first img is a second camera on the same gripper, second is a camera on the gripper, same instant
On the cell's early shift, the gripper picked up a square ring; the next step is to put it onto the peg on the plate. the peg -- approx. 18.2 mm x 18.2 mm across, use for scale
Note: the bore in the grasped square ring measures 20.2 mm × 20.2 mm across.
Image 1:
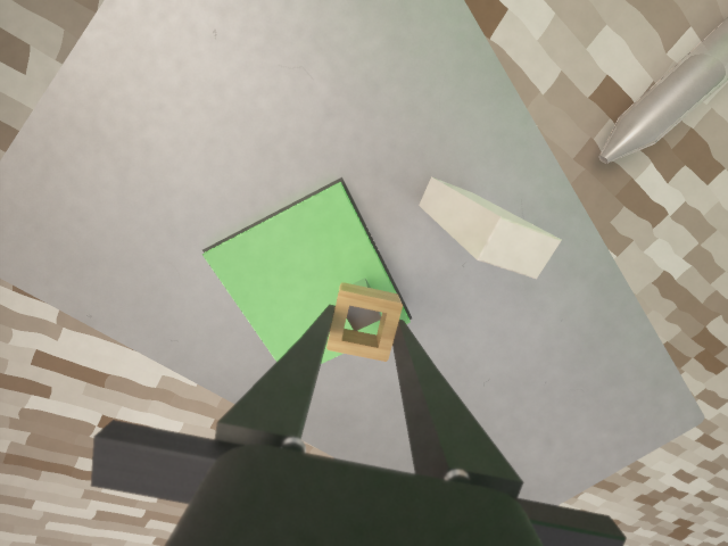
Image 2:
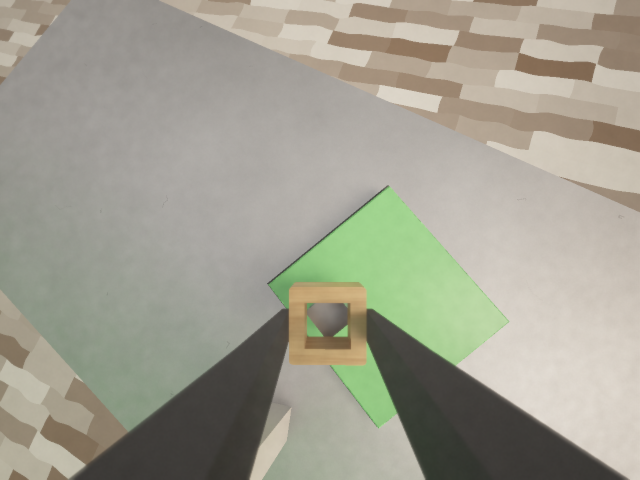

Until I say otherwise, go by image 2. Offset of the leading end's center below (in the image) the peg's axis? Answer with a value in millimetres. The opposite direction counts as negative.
0.0
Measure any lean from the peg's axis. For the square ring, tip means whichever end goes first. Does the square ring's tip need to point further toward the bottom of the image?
Yes
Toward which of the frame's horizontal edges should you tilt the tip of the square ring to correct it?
Toward the bottom edge
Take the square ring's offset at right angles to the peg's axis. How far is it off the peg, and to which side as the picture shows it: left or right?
1.2 mm to the left
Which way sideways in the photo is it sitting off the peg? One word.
left
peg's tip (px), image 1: [361, 313]
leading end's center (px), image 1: [363, 315]
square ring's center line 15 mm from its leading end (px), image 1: [364, 325]
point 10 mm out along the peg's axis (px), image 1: [362, 321]
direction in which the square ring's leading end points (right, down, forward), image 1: [-0.02, -0.22, 0.97]
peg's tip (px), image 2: [330, 315]
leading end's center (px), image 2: [327, 316]
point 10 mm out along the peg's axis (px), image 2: [329, 318]
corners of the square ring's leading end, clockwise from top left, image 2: [293, 281], [361, 282], [361, 350], [293, 350]
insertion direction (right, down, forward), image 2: [0.08, 0.10, 0.99]
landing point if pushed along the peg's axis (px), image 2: [327, 315]
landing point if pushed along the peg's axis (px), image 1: [363, 313]
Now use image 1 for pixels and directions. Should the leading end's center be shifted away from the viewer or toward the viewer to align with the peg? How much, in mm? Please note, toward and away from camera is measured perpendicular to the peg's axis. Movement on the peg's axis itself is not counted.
toward, 0.4 mm
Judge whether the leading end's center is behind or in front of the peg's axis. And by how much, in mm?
behind, 0.4 mm
